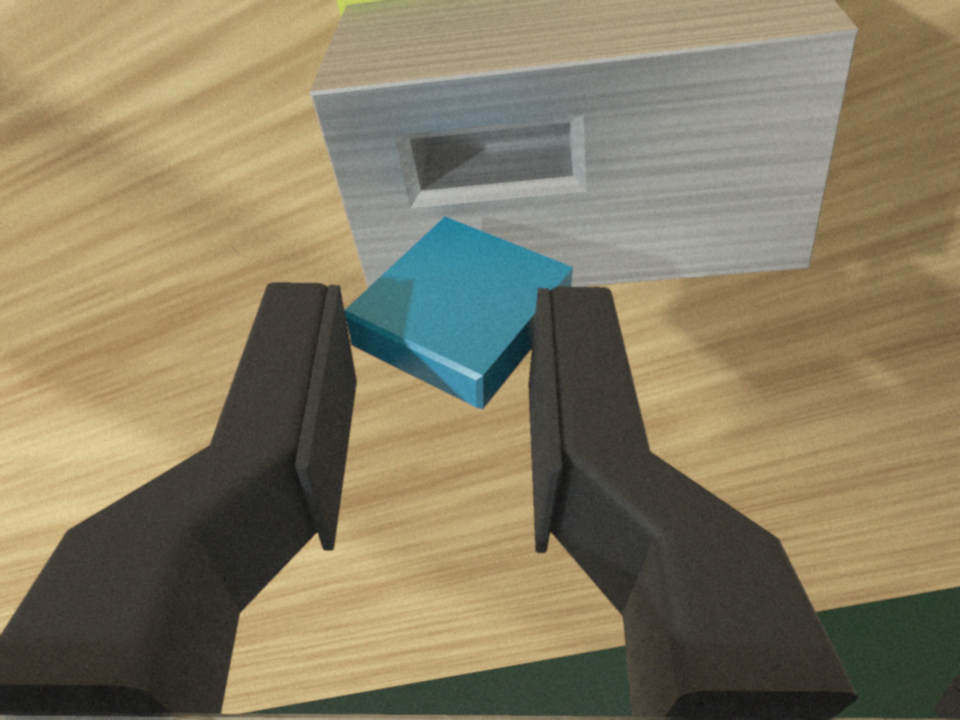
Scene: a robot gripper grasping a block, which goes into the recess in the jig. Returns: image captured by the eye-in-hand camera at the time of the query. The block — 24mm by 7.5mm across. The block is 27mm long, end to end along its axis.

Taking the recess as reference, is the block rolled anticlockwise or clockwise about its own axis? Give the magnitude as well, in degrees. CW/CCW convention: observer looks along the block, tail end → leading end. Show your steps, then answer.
Across its leading end, its midline runs from (451, 232) to (569, 280)
Matched to the recess, that would run from (452, 240) to (569, 272)
So it's rolled about 8° clockwise
=> Clockwise, 8°
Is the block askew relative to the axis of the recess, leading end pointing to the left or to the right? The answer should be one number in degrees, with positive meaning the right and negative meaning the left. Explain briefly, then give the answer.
Leading end at (508, 256)
20 mm back along its center line: (439, 330)
If it were straight, that would be at (507, 338)
The difference has a component of 69.3 px to the left
At about 6.77 px/mm, that's 69.3 / 6.77 = 10.2 mm
Its tail end leans asin(10.2 / 20) = 31° that way, so its leading end points to the right
=> 31
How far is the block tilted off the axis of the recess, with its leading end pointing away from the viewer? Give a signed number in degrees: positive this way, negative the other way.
-4
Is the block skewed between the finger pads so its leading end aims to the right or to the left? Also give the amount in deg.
Right, 32°
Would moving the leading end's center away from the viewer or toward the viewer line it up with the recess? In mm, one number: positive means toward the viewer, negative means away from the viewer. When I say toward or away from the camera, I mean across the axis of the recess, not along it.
10.4
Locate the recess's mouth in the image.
(492, 164)
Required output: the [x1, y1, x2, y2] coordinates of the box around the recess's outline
[408, 128, 574, 197]
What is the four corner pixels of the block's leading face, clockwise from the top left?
(450, 218), (571, 266), (568, 294), (452, 246)
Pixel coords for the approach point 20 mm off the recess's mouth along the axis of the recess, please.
(489, 234)
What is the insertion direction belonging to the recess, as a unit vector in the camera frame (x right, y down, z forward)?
[0.03, -0.70, 0.72]
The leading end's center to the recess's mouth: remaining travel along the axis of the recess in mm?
11.2 mm
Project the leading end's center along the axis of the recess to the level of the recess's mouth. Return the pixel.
(508, 217)
